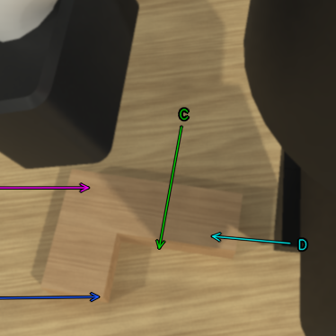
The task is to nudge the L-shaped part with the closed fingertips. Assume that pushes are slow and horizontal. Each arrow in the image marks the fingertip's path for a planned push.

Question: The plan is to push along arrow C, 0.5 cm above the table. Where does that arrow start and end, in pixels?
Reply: From [181, 126] to [159, 248]

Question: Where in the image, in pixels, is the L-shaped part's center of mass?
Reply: [134, 226]

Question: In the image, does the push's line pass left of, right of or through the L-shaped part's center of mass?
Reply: Right of it

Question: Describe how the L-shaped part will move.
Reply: It slides, and turns clockwise by about 20° (seen from above).
